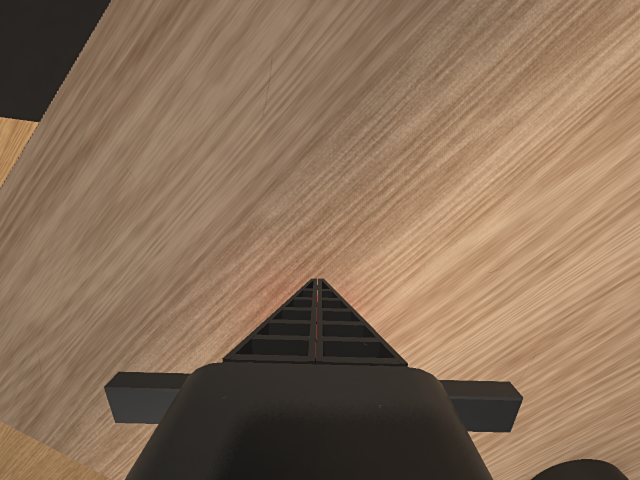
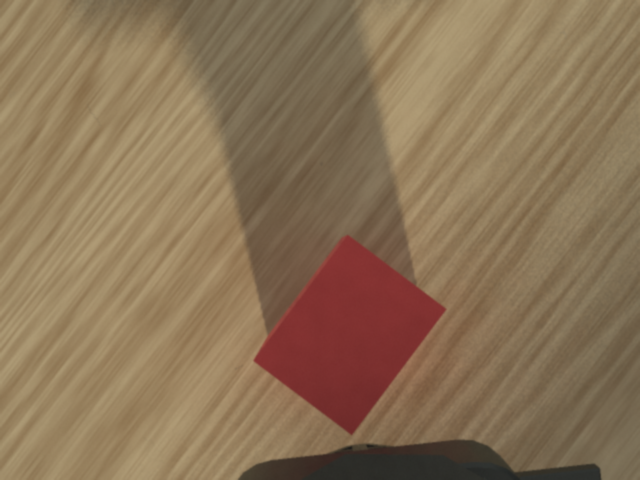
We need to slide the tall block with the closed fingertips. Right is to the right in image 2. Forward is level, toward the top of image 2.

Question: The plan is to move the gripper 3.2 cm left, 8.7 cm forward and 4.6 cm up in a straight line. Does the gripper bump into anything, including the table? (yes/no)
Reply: yes
